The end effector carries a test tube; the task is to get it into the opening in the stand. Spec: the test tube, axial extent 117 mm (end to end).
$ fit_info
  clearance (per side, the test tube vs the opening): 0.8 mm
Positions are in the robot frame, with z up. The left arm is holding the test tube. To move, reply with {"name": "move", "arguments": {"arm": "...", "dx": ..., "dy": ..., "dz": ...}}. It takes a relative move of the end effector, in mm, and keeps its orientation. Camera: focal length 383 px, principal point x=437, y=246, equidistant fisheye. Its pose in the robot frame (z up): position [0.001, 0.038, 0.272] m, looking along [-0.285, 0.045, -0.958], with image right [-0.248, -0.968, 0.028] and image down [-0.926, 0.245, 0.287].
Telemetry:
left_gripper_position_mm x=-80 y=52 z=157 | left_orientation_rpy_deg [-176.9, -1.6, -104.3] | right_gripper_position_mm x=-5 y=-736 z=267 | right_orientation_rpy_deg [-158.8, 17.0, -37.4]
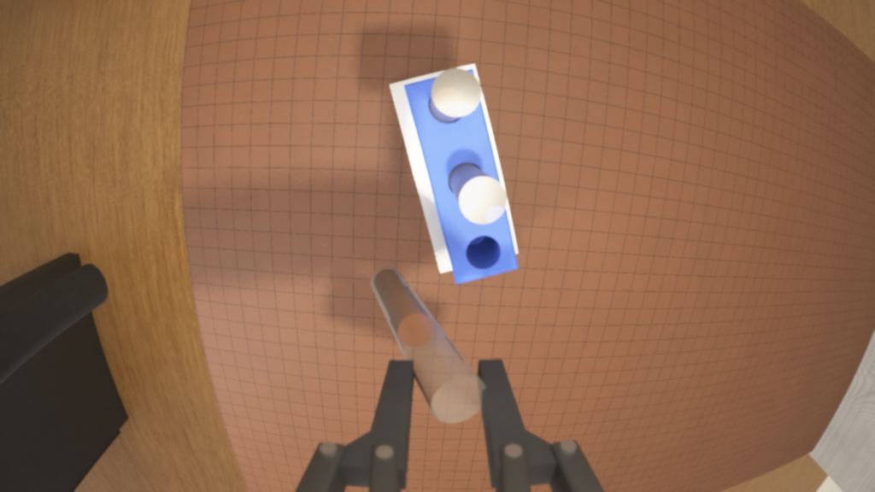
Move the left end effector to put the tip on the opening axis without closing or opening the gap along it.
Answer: {"name": "move", "arguments": {"arm": "left", "dx": 1, "dy": -59, "dz": 0}}
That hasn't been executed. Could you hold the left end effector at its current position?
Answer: {"name": "move", "arguments": {"arm": "left", "dx": 0, "dy": 0, "dz": 0}}
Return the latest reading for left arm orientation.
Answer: [-176.9, -1.6, -104.3]
